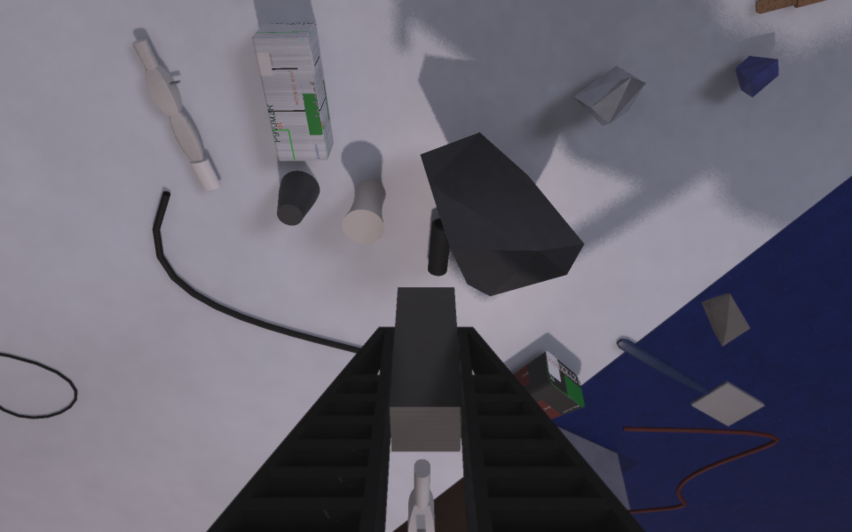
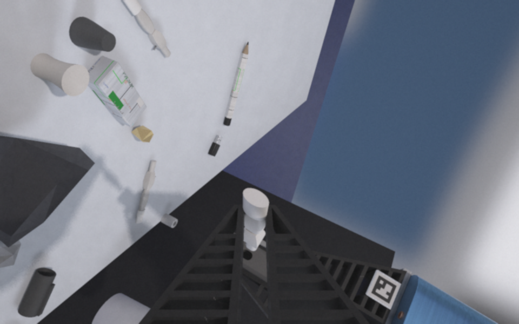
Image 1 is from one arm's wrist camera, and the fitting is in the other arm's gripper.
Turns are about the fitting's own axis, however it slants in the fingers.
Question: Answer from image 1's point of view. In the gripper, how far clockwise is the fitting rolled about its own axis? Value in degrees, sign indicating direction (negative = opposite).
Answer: -32
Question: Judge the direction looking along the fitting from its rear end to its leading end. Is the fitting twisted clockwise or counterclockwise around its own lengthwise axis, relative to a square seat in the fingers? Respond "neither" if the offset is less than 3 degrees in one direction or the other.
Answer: clockwise
